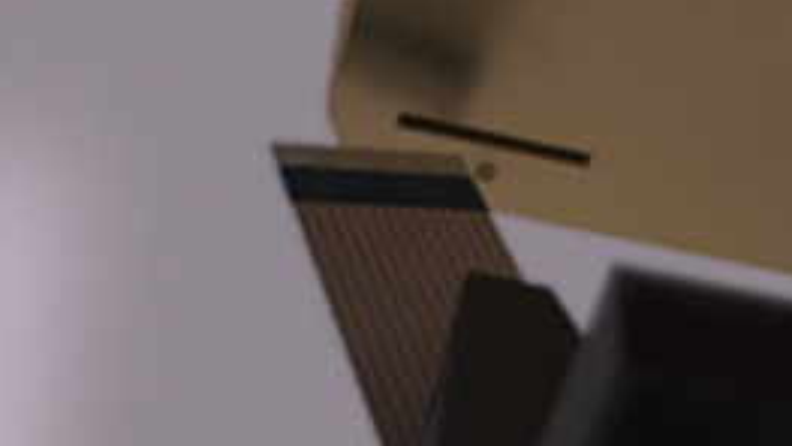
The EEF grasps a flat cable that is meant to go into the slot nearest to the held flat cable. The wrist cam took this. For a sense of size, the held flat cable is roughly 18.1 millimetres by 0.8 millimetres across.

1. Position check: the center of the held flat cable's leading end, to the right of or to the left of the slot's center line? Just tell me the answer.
left

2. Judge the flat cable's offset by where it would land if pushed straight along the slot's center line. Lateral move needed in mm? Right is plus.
12 mm

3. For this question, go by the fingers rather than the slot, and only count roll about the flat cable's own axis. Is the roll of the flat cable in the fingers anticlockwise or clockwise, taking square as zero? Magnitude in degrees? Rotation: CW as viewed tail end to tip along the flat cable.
clockwise, 1°

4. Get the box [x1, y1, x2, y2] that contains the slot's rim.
[398, 114, 591, 166]

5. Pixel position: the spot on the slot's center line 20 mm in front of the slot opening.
[492, 278]

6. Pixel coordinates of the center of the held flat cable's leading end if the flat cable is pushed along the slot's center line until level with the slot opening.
[370, 118]

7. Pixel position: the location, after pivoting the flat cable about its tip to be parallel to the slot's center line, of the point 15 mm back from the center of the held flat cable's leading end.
[355, 257]

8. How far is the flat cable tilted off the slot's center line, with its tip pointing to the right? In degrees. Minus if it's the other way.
-16

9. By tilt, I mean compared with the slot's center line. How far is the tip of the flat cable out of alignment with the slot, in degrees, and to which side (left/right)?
16 degrees, left

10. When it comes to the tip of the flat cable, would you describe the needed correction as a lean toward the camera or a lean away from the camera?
Toward

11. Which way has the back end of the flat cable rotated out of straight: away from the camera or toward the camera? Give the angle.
Toward the camera, 7°

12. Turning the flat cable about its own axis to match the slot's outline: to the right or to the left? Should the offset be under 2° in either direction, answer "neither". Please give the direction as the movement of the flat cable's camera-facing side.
neither

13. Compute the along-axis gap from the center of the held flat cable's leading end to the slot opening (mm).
5 mm

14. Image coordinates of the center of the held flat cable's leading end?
[366, 152]

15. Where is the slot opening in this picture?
[495, 140]

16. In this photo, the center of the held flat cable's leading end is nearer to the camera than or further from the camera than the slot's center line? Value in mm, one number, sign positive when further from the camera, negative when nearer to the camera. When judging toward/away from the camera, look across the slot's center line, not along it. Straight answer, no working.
-2

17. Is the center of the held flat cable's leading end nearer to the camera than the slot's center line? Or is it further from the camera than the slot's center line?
nearer

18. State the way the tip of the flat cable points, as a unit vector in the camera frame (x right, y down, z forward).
[-0.29, -0.57, 0.77]
